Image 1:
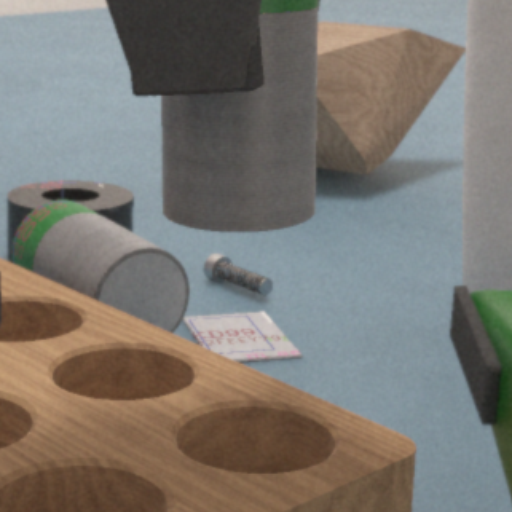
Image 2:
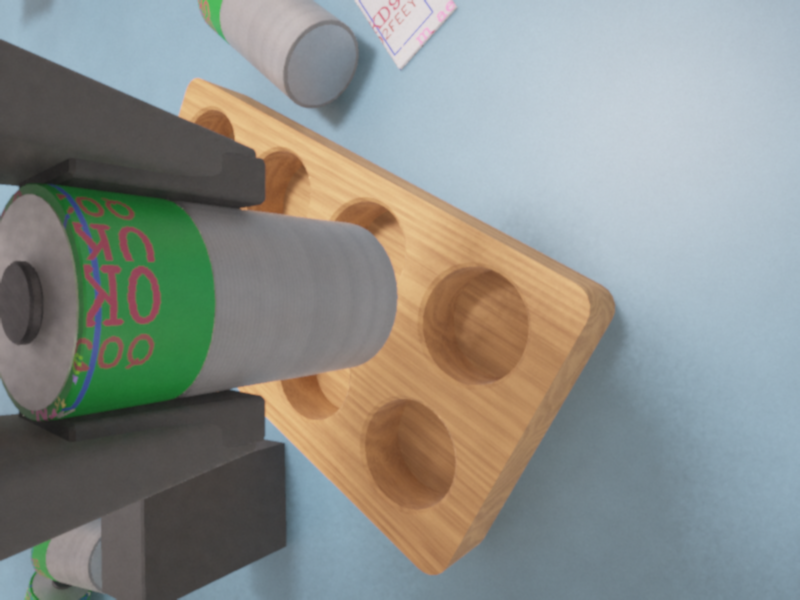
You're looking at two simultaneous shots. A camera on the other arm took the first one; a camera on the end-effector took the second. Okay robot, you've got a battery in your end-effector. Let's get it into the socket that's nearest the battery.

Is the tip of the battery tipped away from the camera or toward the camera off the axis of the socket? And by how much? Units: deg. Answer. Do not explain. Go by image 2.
Toward, 2°

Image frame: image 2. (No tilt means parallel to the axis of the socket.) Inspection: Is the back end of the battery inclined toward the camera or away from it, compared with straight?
The back end is inclined 2° away from the camera.

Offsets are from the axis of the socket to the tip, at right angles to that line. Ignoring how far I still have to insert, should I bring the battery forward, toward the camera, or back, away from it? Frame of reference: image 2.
I should bring it forward.

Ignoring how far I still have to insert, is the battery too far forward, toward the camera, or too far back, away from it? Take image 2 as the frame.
It's too far back.

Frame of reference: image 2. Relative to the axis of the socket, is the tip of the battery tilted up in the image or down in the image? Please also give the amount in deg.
Up, 1°

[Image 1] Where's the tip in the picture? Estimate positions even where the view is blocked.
x=238, y=212

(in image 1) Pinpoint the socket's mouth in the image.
x=255, y=434

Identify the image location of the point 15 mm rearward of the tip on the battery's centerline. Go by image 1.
x=239, y=126

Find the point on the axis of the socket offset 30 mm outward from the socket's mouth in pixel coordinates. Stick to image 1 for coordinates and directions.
x=262, y=264

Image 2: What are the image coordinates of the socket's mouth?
x=470, y=325

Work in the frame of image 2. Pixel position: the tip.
x=341, y=295

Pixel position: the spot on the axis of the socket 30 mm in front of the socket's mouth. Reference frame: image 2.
x=392, y=332

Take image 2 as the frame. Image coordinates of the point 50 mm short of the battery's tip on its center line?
x=27, y=302

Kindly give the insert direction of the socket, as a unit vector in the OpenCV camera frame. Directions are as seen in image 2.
[0.58, 0.00, 0.82]

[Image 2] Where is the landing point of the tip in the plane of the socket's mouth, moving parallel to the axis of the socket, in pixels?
x=445, y=295

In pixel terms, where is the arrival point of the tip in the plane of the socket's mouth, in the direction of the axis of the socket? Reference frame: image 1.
x=231, y=412

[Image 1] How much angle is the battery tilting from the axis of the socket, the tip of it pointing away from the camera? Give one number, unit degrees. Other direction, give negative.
0
